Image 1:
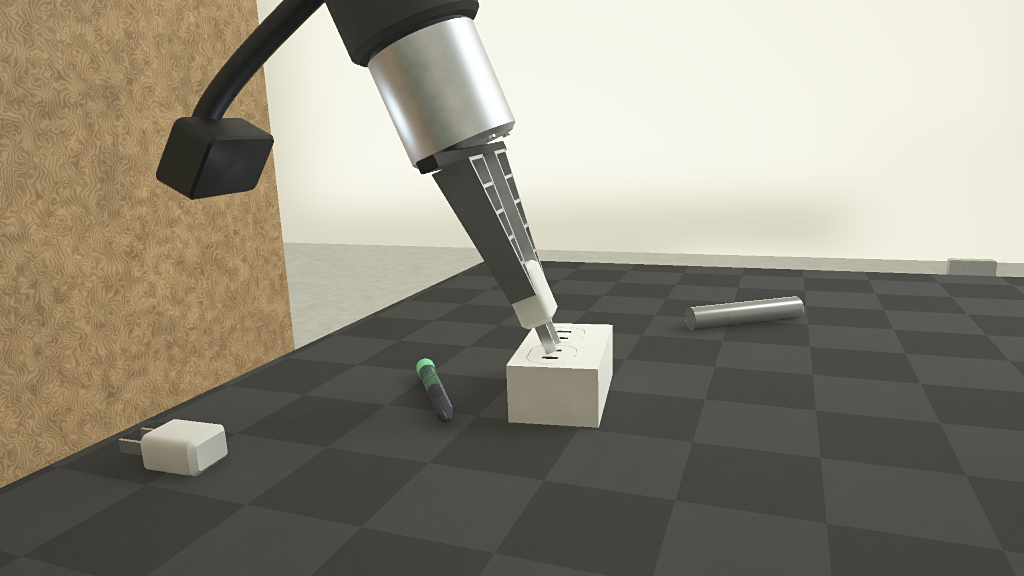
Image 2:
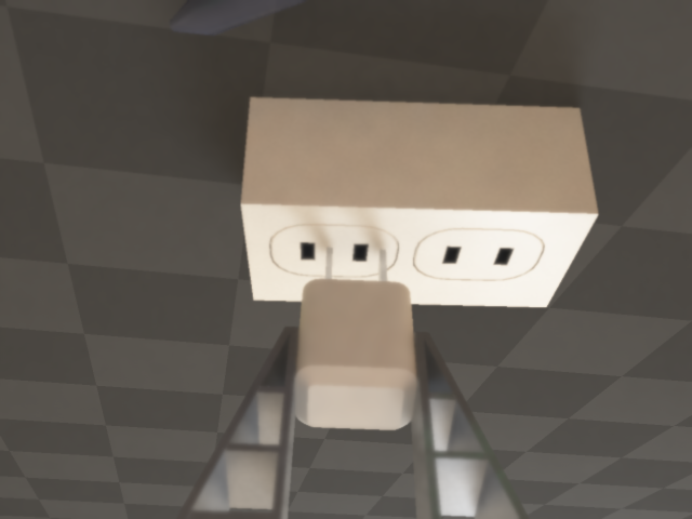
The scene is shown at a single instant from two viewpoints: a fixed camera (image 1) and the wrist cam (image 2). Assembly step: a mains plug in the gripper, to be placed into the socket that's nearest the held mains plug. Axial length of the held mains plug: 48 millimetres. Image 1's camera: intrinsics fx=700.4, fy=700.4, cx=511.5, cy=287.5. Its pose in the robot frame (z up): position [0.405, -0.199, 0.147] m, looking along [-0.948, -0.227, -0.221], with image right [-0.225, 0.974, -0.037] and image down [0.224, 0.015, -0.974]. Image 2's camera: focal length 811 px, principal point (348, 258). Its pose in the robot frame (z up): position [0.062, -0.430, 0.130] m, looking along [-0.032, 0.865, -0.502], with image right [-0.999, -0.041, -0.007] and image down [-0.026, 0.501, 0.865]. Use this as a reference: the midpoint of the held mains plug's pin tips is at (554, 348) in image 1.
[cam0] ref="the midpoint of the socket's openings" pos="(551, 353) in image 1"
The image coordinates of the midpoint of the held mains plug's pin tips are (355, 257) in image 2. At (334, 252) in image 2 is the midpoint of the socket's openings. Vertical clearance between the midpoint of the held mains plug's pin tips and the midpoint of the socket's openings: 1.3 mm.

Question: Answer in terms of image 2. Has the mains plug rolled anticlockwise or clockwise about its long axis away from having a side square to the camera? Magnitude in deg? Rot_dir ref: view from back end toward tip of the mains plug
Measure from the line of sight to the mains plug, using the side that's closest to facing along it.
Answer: 3 degrees clockwise
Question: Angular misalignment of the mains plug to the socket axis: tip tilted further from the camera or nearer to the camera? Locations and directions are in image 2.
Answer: Further
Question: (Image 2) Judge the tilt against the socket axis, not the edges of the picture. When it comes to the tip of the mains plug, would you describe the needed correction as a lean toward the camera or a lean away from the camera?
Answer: Toward
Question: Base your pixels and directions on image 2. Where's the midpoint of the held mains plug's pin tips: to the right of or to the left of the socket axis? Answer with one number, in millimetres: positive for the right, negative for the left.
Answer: 5
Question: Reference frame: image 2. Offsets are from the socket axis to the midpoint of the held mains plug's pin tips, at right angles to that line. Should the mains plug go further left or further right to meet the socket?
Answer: left
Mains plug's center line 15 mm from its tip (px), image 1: (542, 323)
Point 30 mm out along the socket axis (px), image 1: (550, 298)
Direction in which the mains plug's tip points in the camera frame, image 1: [0.40, 0.91, 0.14]
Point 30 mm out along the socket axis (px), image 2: (332, 367)
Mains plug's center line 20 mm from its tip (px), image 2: (355, 313)
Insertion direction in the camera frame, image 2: [0.01, -0.87, 0.50]
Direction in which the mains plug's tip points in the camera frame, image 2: [0.01, -0.62, 0.79]
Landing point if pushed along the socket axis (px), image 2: (355, 253)
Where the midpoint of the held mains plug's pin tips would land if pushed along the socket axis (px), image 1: (554, 350)
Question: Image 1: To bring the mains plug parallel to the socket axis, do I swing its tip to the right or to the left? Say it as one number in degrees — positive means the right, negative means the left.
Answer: -22
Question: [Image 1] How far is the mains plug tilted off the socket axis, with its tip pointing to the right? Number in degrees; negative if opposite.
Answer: 22
